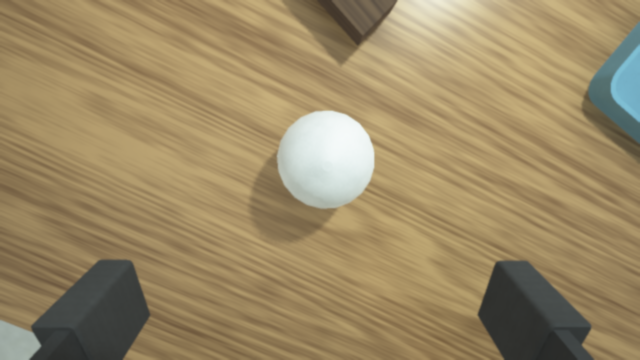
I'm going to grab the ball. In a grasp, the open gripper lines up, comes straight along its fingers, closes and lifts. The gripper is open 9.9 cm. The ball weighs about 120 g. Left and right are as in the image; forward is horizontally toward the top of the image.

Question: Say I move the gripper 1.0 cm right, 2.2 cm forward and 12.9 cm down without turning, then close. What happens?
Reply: It's held firmly, and lifts cleanly.

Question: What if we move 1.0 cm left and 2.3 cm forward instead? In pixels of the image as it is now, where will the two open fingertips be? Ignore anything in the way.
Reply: [95, 212] and [455, 213]

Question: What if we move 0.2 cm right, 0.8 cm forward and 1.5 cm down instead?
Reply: [174, 241] and [469, 242]

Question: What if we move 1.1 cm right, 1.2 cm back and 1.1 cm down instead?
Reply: [199, 303] and [494, 303]
